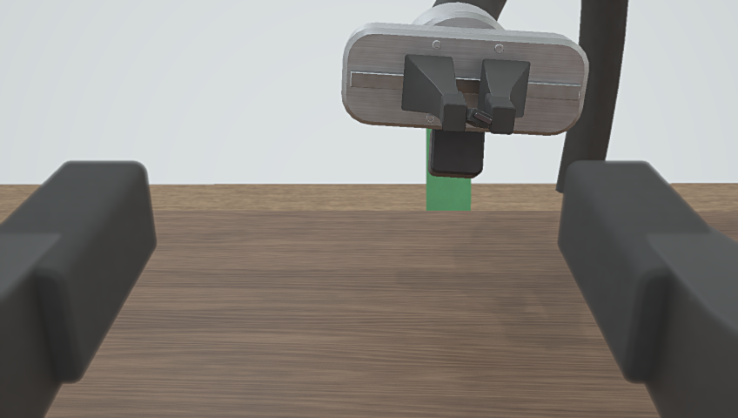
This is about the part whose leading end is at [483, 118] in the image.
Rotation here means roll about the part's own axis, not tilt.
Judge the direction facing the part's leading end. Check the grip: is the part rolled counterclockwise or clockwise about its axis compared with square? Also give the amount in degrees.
23° clockwise

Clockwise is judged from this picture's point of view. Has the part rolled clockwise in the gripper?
Yes

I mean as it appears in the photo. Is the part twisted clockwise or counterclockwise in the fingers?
Clockwise

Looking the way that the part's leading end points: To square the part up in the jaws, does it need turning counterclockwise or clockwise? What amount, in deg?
23° clockwise
